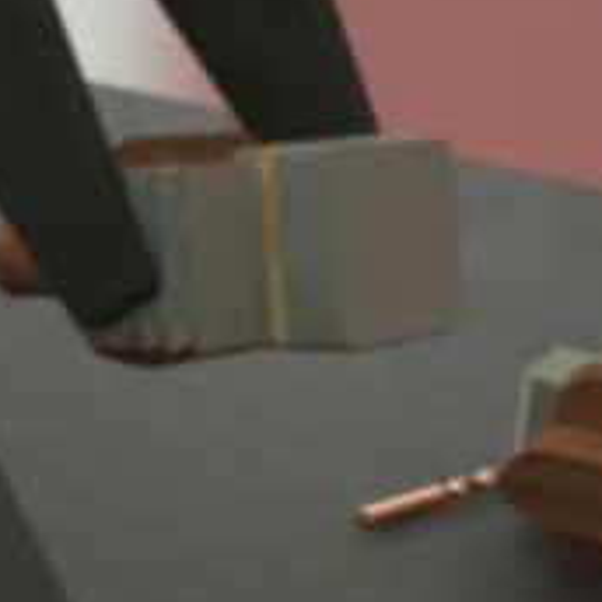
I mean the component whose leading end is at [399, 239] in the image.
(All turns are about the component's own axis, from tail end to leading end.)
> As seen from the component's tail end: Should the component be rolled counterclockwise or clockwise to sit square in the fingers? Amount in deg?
clockwise, 6°
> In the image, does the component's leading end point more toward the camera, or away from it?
toward
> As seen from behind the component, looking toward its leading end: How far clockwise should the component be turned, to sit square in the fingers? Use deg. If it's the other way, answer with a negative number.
6
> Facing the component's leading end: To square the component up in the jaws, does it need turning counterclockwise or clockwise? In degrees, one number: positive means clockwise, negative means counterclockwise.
-6
